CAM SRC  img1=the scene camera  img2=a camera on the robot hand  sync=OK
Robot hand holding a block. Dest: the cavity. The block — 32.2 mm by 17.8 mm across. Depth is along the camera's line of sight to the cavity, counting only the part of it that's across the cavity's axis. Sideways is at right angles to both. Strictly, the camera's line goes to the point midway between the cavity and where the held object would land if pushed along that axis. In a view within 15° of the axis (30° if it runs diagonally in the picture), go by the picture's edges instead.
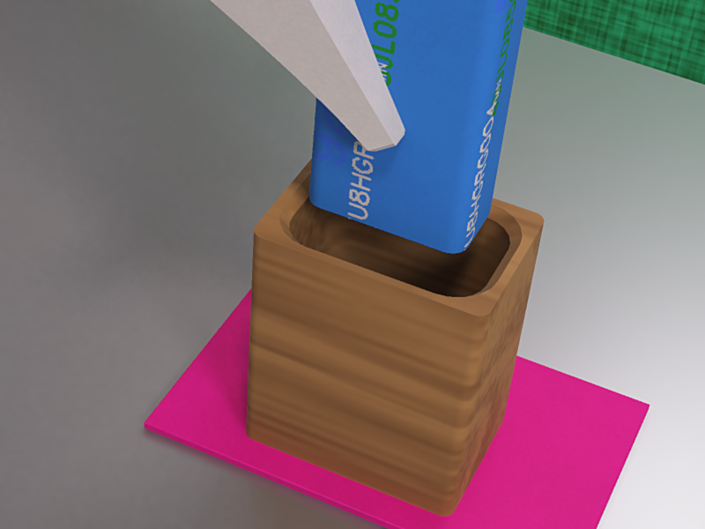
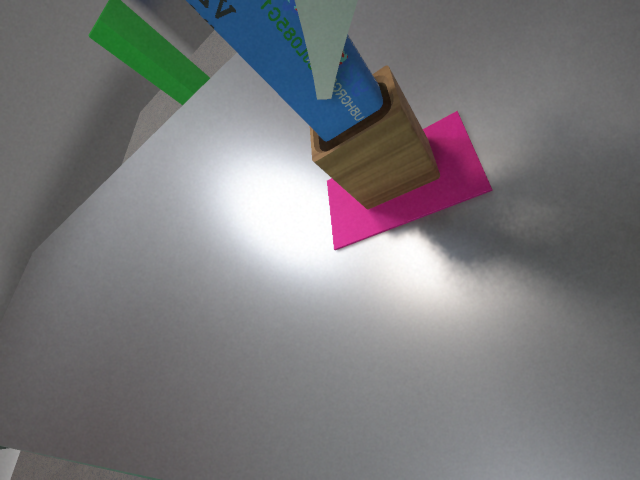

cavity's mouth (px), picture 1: (400, 224)
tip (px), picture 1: (399, 205)
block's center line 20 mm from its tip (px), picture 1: (410, 119)
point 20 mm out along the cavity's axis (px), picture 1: (411, 139)
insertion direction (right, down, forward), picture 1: [-0.07, 0.75, 0.66]
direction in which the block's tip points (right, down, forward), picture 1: [-0.07, 0.75, 0.66]
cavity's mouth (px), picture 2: (349, 114)
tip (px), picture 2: (350, 113)
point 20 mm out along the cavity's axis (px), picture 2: (324, 84)
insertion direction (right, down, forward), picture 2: [0.59, 0.35, 0.72]
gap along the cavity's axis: 2.1 mm
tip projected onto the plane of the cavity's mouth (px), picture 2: (352, 116)
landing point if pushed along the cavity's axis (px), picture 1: (398, 214)
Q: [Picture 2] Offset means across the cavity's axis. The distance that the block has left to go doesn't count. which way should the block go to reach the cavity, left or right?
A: left
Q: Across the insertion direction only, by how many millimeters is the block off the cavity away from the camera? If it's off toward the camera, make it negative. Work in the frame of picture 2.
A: -3.1 mm
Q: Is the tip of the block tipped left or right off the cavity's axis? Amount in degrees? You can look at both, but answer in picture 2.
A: 0.2° right
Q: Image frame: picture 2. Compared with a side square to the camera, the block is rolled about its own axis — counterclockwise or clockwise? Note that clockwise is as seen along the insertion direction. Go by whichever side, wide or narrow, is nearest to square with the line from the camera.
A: clockwise
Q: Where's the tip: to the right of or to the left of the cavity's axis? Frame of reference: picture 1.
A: left
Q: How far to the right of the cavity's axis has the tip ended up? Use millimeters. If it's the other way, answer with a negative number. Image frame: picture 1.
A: -0.7
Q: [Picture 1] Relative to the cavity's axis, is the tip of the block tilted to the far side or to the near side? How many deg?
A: 0.1° to the far side
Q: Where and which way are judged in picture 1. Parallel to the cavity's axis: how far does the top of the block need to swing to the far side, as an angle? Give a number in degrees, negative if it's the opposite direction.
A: 0.1
